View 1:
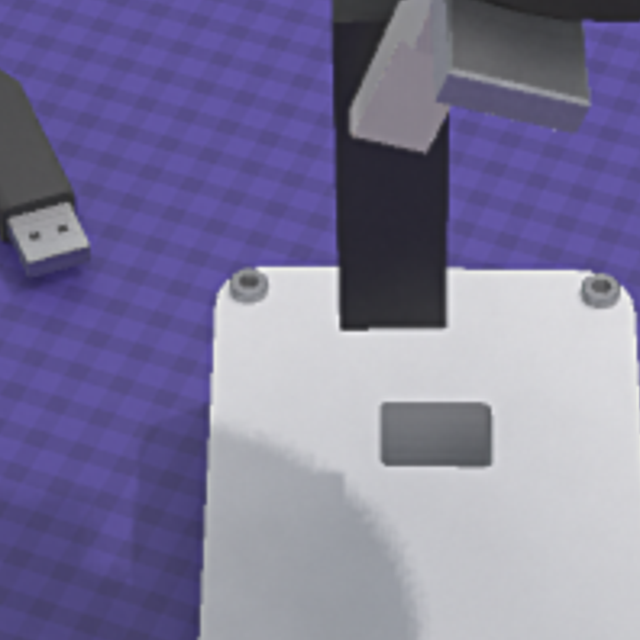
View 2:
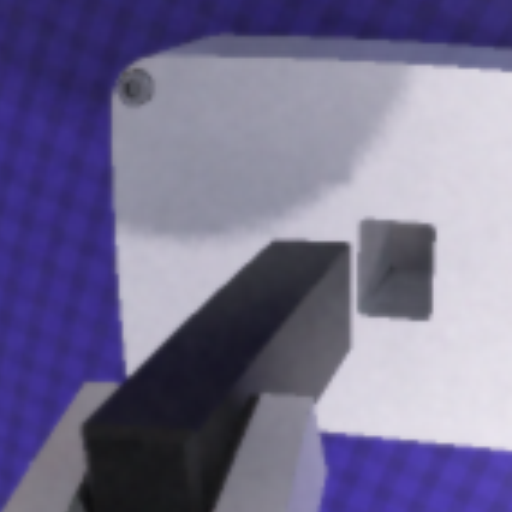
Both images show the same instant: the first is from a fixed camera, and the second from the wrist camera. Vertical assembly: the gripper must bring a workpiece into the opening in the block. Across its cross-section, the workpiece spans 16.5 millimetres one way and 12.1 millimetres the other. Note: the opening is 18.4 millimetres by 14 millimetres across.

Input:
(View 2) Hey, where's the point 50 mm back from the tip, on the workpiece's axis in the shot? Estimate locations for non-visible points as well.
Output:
(191, 446)
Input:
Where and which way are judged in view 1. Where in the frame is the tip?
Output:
(392, 306)
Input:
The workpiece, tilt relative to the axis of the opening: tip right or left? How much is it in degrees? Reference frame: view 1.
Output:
Right, 1.7°
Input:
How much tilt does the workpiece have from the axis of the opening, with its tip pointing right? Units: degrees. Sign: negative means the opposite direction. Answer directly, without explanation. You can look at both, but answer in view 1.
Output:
1.7
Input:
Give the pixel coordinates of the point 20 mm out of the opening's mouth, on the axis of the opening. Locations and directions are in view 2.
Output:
(367, 309)
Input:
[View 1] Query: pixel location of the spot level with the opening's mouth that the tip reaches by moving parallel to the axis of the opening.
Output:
(387, 454)
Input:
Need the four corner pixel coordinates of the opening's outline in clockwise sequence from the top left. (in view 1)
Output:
(379, 401), (491, 402), (493, 467), (379, 465)
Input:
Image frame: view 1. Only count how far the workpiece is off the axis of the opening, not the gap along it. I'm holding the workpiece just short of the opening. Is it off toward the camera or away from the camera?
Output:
It's off toward the camera.
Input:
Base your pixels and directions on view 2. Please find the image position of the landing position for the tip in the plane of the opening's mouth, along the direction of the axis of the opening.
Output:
(372, 226)
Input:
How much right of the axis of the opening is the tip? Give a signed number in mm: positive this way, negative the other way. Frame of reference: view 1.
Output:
-7.7
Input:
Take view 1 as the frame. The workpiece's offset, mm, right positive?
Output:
-7.7 mm
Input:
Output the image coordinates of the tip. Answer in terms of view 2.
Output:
(313, 293)
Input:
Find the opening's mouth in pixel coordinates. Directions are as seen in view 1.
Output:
(435, 434)
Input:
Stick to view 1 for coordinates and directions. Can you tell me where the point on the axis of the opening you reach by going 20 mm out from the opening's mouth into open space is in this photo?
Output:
(440, 351)
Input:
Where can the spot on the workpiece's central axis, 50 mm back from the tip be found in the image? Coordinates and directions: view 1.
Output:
(390, 60)
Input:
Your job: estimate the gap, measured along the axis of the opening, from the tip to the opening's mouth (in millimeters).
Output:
35.3 mm
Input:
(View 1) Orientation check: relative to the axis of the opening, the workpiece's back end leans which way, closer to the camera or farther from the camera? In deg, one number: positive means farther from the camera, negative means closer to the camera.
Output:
1.4
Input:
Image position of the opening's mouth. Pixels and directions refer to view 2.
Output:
(395, 270)
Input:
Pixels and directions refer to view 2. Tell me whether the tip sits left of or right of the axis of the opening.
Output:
Left
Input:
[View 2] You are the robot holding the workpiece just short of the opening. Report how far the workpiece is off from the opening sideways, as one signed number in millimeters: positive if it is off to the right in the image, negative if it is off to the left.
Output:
-3.2 mm
